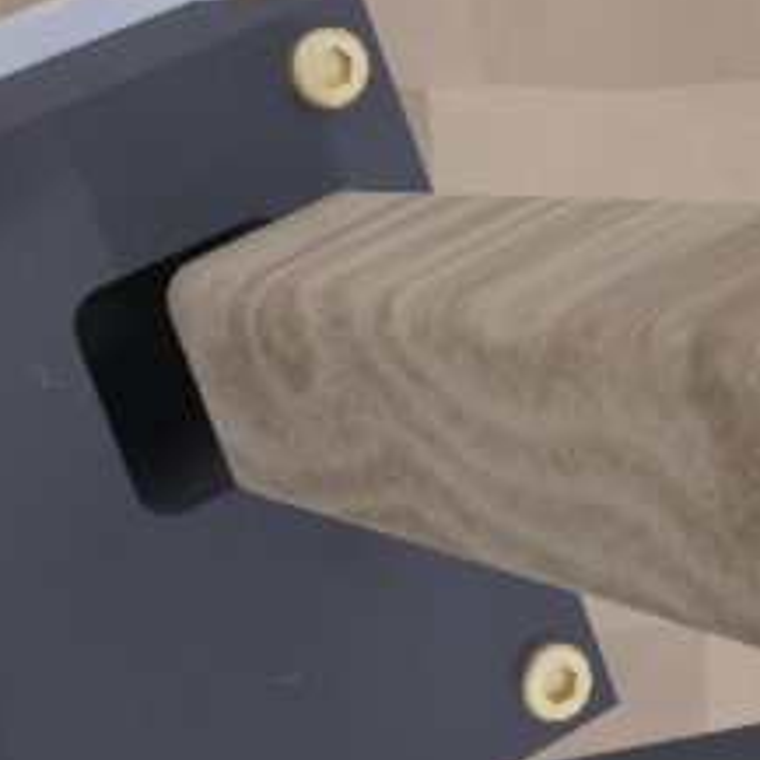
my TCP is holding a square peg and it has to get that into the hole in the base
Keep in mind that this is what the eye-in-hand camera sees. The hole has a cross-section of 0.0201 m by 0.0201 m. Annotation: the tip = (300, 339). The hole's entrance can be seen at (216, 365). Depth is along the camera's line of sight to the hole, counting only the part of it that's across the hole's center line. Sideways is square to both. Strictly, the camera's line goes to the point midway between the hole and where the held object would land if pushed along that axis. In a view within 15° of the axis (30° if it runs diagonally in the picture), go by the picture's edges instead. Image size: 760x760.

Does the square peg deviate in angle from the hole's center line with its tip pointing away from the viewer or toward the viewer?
toward
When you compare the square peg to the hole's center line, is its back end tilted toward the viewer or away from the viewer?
away
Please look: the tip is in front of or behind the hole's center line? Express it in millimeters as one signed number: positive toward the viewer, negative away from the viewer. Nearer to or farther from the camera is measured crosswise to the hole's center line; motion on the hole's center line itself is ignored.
-3.8
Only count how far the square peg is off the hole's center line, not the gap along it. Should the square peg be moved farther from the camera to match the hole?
No
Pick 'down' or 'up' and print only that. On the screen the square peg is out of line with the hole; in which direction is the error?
up
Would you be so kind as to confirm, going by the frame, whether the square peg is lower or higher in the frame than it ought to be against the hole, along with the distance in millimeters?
Higher, 4.1 mm
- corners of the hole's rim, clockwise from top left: (61, 303), (281, 204), (362, 423), (150, 531)
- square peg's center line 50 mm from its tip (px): (660, 396)
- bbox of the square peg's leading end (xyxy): [166, 193, 426, 490]
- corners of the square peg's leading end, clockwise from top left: (166, 283), (353, 193), (426, 391), (245, 490)
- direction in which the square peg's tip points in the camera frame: [-0.49, 0.05, 0.87]
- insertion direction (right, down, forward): [-0.42, 0.02, 0.91]
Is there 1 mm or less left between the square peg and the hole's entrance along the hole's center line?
no
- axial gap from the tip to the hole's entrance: 6.1 mm
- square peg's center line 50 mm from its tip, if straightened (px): (603, 429)
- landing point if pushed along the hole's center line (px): (273, 331)
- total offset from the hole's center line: 5.6 mm
